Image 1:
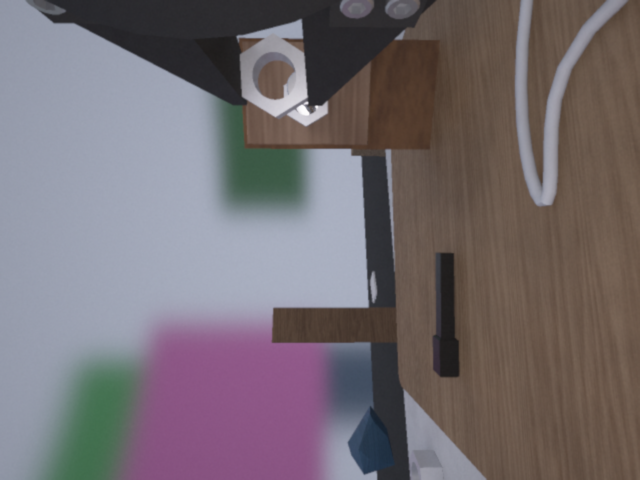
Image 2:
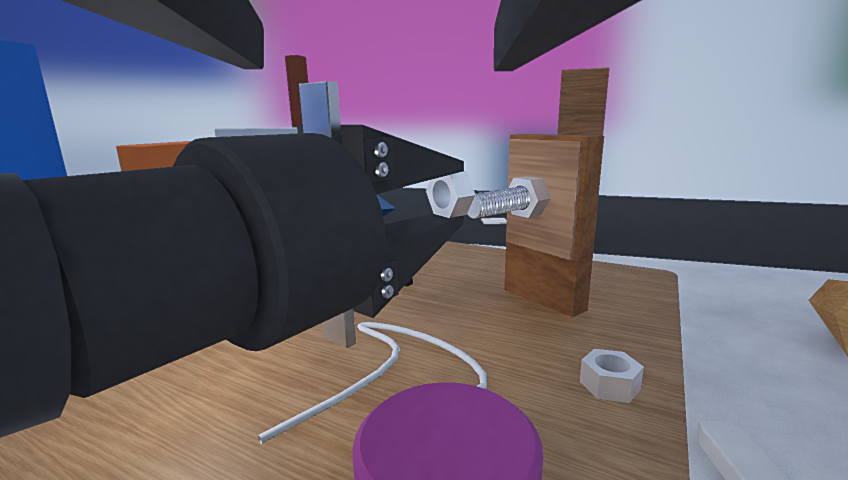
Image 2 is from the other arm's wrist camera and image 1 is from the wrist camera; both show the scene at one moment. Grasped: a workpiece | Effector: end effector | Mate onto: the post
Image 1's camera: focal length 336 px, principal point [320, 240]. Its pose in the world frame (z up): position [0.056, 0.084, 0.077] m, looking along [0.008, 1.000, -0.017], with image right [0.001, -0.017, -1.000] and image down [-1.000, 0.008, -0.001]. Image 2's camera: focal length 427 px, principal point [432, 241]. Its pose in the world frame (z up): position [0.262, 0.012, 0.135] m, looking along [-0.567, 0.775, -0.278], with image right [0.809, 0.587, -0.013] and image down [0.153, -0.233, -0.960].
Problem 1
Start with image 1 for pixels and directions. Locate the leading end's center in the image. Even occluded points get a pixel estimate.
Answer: [277, 82]
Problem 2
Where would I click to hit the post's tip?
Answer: [303, 87]
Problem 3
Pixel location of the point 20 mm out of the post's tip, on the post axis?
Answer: [301, 79]
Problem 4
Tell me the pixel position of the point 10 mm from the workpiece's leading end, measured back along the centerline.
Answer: [275, 78]
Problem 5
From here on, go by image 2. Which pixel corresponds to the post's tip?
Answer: [472, 206]
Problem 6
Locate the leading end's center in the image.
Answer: [458, 191]
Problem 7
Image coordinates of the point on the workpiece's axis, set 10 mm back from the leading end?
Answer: [446, 193]
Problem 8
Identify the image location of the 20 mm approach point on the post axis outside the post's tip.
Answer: [447, 210]
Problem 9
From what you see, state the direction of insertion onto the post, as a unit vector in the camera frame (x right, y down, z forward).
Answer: [0.79, -0.18, 0.58]
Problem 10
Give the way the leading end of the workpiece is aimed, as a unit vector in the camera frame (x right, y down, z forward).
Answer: [0.79, -0.18, 0.58]
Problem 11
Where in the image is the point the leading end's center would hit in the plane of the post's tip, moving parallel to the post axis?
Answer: [472, 189]
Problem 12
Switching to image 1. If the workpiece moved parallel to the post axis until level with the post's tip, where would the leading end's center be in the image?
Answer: [280, 86]
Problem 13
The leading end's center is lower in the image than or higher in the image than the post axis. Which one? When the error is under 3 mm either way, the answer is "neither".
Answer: neither
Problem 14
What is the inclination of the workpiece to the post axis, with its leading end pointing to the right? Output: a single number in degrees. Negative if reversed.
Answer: 0
